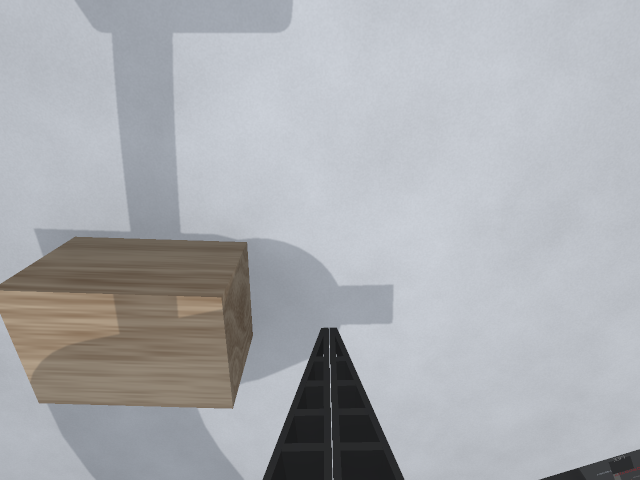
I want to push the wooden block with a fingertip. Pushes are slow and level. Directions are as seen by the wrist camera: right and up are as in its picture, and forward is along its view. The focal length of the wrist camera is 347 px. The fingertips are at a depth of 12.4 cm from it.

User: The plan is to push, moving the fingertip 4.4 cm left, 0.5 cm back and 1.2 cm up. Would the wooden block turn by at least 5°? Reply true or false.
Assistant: true

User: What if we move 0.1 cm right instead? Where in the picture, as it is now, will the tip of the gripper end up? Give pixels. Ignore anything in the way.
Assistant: (332, 334)

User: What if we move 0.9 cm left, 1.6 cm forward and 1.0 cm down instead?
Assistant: (304, 347)

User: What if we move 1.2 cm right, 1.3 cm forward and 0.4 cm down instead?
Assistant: (359, 335)

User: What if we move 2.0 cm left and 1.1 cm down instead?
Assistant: (273, 364)

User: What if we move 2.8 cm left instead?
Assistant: (251, 334)

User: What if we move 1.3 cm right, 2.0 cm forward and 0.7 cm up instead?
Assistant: (358, 303)
